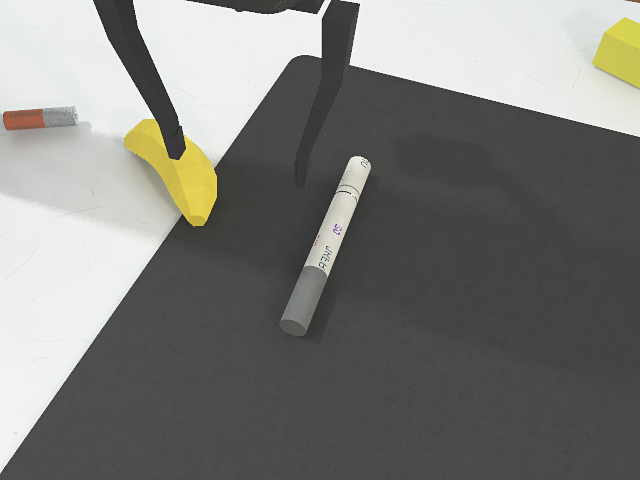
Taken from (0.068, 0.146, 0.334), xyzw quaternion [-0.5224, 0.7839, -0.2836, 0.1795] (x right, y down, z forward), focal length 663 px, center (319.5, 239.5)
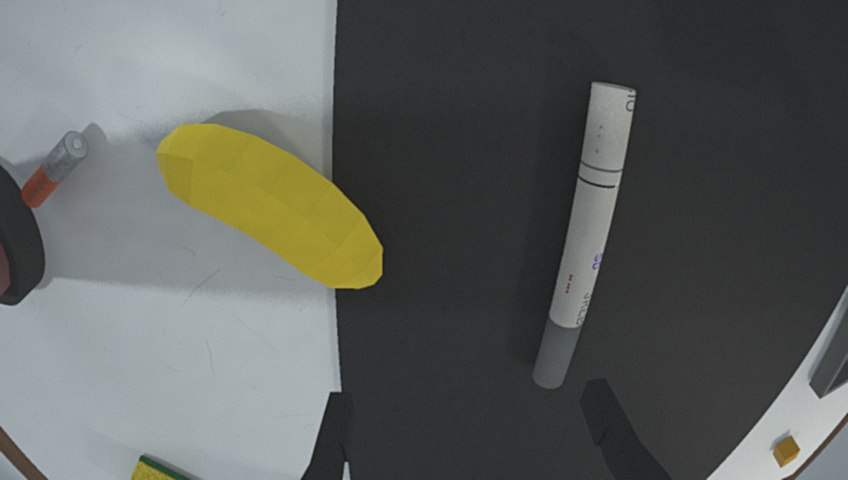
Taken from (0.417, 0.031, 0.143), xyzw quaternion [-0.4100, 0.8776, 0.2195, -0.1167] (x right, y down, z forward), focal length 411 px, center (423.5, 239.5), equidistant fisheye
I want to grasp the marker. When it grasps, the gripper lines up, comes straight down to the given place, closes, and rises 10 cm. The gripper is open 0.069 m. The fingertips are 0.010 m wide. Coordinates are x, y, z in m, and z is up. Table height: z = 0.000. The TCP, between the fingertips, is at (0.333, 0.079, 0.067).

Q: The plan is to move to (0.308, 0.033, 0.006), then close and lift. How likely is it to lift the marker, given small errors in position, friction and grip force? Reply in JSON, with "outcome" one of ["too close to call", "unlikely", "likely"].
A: {"outcome": "likely"}
